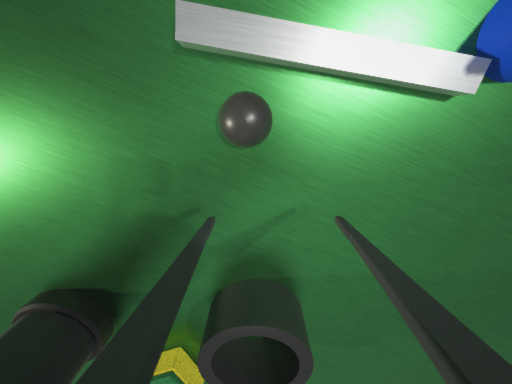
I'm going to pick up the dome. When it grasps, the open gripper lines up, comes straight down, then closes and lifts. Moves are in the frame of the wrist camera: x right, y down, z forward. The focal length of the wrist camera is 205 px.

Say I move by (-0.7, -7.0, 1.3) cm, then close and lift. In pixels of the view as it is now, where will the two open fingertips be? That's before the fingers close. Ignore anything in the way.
(209, 118) and (318, 117)

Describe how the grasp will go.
It's held firmly, and lifts cleanly.
